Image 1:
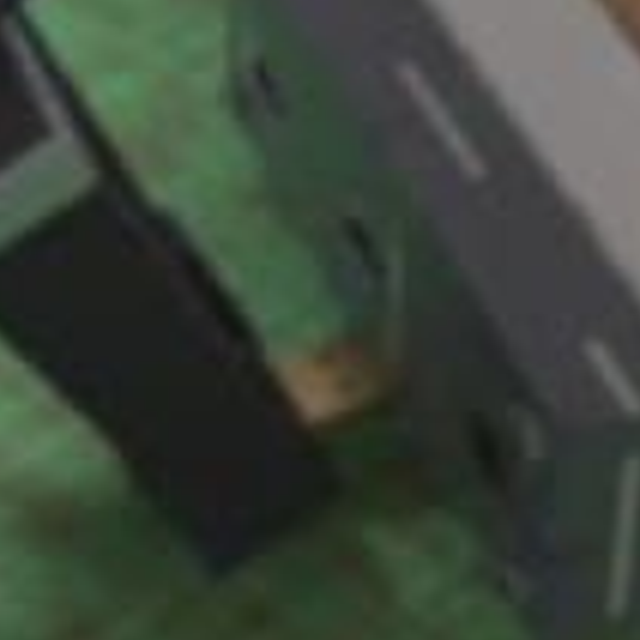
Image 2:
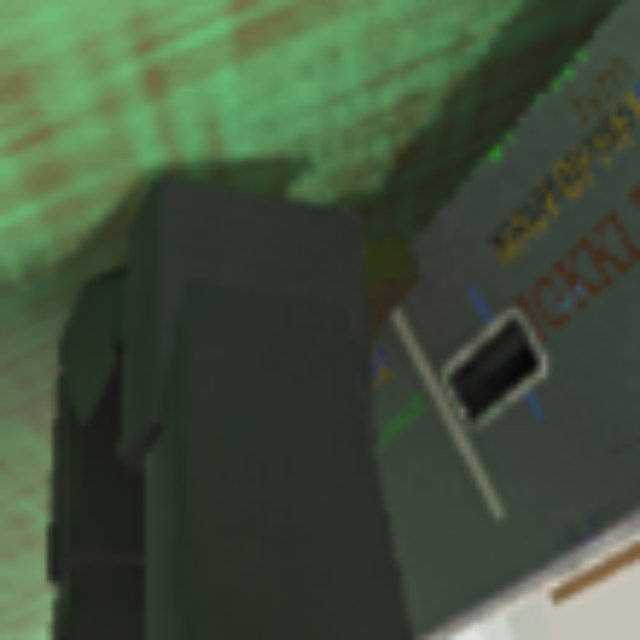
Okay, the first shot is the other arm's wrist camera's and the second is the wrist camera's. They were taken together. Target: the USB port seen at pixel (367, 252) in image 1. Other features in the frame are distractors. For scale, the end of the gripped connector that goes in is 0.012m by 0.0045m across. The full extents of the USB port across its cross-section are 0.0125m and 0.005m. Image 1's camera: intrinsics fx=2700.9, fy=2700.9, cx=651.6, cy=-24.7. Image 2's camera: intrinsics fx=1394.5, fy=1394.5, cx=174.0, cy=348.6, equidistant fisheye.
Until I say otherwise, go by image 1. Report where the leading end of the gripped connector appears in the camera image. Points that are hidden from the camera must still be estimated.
[381, 371]
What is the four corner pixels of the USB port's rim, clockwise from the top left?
[349, 203], [388, 268], [386, 302], [348, 237]
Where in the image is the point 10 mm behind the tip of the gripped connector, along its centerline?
[301, 400]
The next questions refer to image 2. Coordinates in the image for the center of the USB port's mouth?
[492, 371]
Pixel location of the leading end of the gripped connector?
[388, 288]
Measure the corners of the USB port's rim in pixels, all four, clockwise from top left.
[445, 376], [516, 312], [545, 365], [471, 426]
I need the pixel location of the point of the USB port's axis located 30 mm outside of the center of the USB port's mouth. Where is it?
[194, 477]
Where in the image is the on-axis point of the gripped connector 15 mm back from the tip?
[243, 320]
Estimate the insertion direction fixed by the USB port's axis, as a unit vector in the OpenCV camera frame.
[0.86, -0.26, 0.45]
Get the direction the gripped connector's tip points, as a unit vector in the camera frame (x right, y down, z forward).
[0.90, -0.20, 0.38]
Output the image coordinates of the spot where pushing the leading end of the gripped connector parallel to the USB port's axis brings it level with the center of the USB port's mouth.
[392, 287]
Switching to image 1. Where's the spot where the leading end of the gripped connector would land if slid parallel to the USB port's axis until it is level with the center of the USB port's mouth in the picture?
[386, 370]
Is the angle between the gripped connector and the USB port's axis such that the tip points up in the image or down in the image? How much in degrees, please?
5° up
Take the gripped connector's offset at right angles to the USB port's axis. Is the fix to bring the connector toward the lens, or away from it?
Toward the lens, 3.2 mm.
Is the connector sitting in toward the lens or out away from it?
out
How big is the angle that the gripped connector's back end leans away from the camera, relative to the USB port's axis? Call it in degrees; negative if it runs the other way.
1
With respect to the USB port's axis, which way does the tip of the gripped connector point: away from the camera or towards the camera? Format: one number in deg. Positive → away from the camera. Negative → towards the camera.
-1
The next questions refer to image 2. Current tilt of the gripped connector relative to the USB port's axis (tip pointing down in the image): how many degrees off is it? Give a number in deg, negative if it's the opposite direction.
4
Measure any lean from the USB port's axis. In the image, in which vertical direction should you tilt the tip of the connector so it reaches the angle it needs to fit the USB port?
Up
